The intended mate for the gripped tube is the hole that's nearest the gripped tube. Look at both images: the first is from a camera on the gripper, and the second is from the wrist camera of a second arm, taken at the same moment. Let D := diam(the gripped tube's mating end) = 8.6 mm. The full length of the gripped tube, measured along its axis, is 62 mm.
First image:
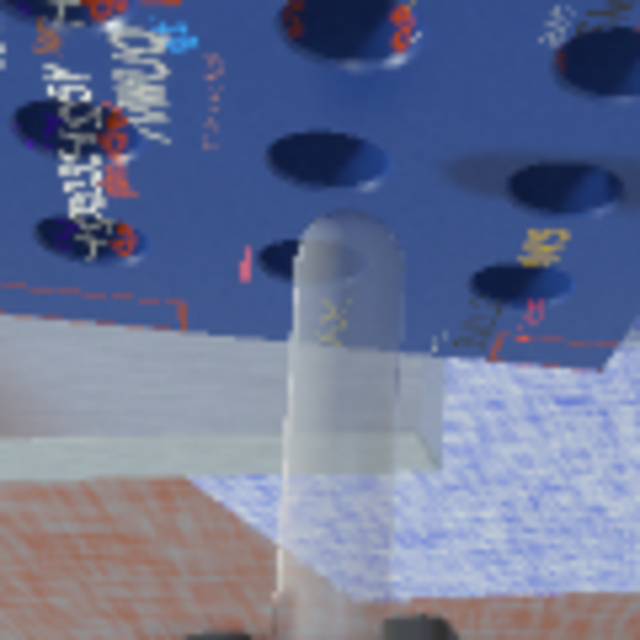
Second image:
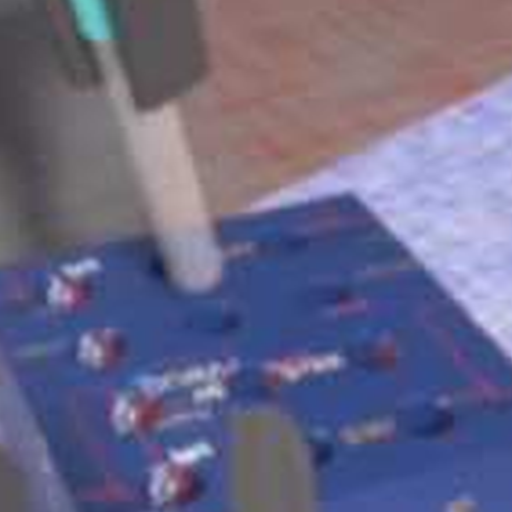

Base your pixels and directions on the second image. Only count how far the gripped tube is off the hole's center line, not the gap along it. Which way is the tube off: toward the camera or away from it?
Away from the camera, 1.7 mm.
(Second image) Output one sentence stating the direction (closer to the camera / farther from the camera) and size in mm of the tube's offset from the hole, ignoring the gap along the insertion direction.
The tube is 1.7 mm farther from the camera.
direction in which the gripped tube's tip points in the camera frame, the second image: [0.19, 0.69, 0.70]
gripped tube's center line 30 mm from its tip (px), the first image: (336, 556)
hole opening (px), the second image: (211, 319)
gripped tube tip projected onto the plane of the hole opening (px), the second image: (203, 314)
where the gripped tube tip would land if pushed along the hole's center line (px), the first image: (354, 163)
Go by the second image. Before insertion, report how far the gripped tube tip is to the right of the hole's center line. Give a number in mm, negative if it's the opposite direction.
-1.2
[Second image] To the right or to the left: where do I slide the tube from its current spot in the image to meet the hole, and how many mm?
To the right, 1.2 mm
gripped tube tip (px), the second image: (201, 287)
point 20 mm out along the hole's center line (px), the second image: (201, 209)
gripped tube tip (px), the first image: (352, 221)
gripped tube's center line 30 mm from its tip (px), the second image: (150, 127)
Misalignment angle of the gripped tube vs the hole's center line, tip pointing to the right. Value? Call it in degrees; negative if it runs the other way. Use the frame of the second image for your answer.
10.2
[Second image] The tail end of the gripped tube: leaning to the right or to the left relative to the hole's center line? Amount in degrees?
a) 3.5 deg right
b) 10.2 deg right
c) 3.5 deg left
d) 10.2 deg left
d
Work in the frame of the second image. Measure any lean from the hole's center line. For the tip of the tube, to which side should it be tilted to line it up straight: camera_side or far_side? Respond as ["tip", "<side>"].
["tip", "camera_side"]
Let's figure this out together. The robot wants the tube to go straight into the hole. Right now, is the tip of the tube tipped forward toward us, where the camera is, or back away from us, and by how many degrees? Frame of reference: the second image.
Back away from us, 4.5 degrees.
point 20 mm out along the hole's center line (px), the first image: (320, 398)
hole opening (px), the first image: (329, 163)
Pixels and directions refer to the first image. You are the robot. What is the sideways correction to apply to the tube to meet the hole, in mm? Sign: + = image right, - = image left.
-2.0 mm
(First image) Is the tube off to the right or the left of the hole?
It's off to the right.
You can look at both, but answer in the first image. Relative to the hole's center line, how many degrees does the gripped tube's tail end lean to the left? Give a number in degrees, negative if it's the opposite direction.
0.7
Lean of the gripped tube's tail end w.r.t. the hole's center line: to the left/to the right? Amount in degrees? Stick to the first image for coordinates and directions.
left, 0.7 deg
